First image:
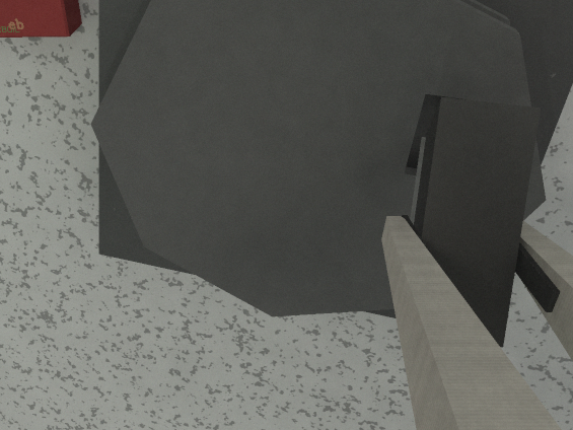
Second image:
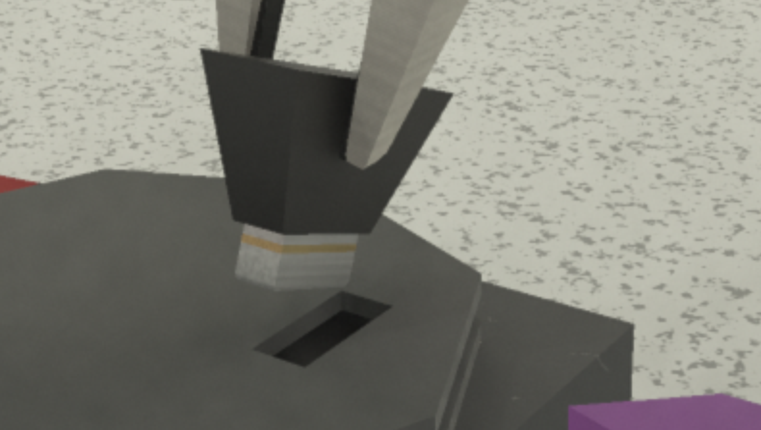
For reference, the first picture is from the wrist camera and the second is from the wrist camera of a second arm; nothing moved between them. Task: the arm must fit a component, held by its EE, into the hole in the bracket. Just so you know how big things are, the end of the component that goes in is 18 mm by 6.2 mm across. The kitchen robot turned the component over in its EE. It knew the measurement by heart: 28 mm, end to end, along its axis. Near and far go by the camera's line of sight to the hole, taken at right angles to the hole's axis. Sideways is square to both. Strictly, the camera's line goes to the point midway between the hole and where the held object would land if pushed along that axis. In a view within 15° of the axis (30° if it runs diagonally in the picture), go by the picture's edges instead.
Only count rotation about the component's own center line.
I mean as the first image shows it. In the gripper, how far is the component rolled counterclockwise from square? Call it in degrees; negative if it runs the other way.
-5
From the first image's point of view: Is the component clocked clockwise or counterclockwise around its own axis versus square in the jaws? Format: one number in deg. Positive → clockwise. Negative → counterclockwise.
5
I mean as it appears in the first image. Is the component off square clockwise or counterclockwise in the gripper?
Clockwise
